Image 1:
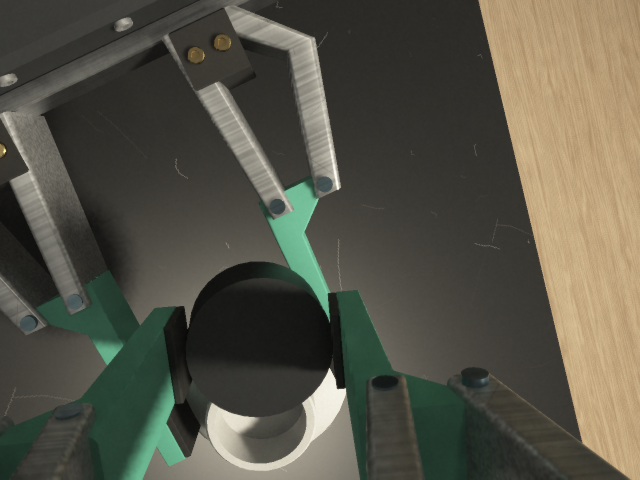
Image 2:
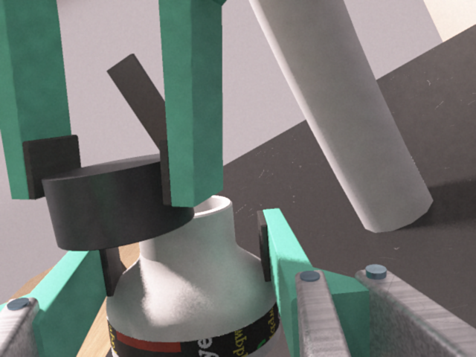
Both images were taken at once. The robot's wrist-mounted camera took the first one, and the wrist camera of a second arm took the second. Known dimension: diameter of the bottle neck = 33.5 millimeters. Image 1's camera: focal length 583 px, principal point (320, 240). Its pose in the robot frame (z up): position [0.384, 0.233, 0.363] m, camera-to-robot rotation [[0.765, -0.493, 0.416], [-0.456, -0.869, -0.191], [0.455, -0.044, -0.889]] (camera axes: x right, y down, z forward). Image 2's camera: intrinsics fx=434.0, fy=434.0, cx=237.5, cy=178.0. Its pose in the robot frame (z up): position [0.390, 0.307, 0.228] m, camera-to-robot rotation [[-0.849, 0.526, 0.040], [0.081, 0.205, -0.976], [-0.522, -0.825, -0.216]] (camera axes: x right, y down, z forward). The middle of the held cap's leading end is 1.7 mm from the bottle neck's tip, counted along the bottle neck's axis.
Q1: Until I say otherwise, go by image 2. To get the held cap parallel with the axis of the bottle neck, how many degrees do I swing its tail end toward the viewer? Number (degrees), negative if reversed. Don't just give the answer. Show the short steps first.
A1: If it were straight, the held cap would be seen about 75° from end-on
It's seen about 78° from end-on
Its tail end leans 78 - 75 = 3° away from the viewer, so its leading end points toward the viewer
Answer: 3
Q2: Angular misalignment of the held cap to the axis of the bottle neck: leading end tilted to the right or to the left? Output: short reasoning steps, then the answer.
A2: Leading end at (128, 227)
10 mm back along its center line: (121, 193)
If it were straight, that would be at (123, 193)
The difference has a component of 2.9 px to the left
At about 3.72 px/mm, that's 2.9 / 3.72 = 0.8 mm
Its tail end leans asin(0.8 / 10) = 5° that way, so its leading end points to the right
Answer: Right
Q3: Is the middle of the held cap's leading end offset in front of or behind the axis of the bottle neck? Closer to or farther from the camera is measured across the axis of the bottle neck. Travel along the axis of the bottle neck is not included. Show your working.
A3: Image 2: leading end at (128, 227), bottle neck at (184, 205)
Image 1: leading end at (257, 325), bottle neck at (261, 422)
Let g be the gap along the axis, d the offset away from image 2's camera, and s the offset to the right in image 2
s ≈ -17.6 mm
In image 2 it looks -4.4 mm out along the axis: 0.98 g + 0.22 d + 0.01 s = -4.4
In image 1 it looks -2.1 mm across the axis (right is positive): 0.61 d - 0.79 s = -2.1
Solving: g = 1.6 mm, d = -26.2 mm
Answer: In front
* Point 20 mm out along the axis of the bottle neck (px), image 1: (259, 462)
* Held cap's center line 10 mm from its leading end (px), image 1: (259, 337)
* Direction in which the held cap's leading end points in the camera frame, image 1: [-0.16, -0.20, 0.97]
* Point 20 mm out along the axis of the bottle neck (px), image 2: (177, 148)
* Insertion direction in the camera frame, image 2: [0.08, 0.98, 0.17]
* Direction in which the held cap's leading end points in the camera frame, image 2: [0.17, 0.97, 0.15]
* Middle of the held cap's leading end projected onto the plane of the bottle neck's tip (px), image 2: (129, 233)
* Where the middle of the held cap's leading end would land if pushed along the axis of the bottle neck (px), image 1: (257, 323)
